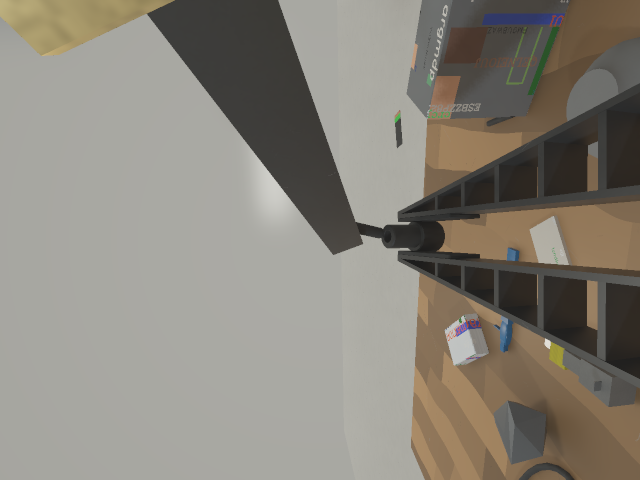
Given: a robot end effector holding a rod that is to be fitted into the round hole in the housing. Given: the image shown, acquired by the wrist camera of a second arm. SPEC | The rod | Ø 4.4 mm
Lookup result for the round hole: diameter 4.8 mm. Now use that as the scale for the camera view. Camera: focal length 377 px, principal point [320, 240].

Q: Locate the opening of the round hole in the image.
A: [387, 236]
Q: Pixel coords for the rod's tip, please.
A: [380, 233]
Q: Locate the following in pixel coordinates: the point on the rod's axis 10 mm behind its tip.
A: [360, 228]
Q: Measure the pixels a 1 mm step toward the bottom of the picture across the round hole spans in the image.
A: 2.5
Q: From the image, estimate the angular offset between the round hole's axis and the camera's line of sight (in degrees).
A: 54.8
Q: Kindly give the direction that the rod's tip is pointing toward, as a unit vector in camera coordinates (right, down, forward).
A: [0.87, 0.17, 0.46]
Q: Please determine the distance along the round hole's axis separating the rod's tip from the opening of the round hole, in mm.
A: 0.7
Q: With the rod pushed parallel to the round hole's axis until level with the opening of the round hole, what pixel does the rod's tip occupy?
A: [382, 233]
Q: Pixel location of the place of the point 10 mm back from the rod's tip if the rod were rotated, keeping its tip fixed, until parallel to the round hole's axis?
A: [359, 233]
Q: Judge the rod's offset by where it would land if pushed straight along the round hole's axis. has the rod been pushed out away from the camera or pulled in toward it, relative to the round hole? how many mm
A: pushed out away from the camera, 3.6 mm
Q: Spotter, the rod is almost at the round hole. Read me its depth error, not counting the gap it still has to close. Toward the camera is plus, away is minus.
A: -3.6 mm
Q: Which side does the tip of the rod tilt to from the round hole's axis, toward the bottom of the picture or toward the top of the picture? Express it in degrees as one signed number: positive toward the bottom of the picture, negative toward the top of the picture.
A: 10.3
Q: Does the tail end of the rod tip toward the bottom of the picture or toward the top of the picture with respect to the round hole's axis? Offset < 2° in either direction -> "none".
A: Up
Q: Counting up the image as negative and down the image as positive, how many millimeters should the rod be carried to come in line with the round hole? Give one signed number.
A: +1.2 mm
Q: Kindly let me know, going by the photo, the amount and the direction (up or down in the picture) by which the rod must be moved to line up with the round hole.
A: Down, 1.2 mm
